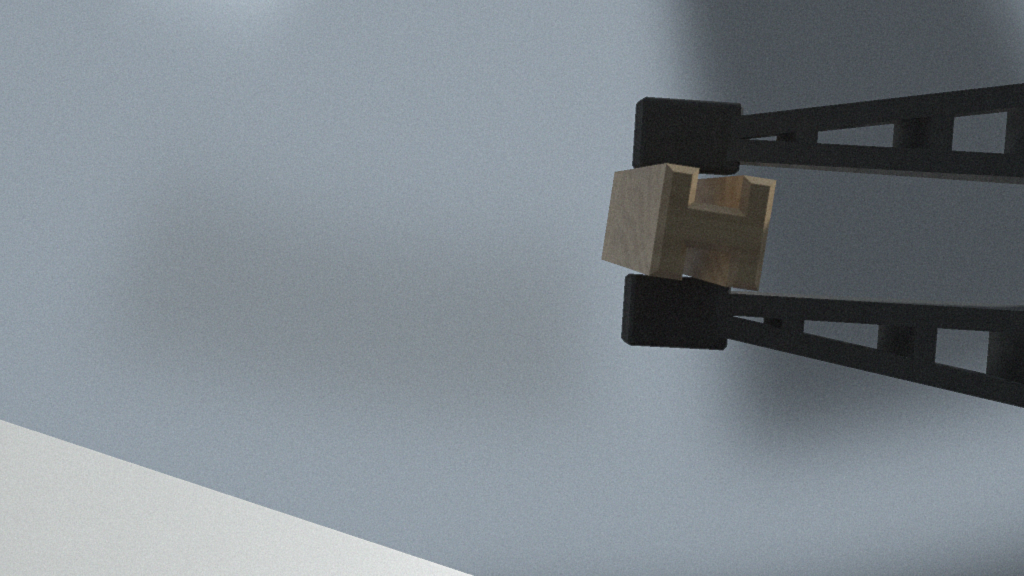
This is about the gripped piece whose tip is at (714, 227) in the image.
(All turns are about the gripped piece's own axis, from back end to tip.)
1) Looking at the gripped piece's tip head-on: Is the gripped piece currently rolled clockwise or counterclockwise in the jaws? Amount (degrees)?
5.0° clockwise

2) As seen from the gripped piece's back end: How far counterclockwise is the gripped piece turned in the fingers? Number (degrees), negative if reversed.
+5.0

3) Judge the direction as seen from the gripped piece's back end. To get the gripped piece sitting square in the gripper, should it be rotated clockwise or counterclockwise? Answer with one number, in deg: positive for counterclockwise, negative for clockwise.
-5.0
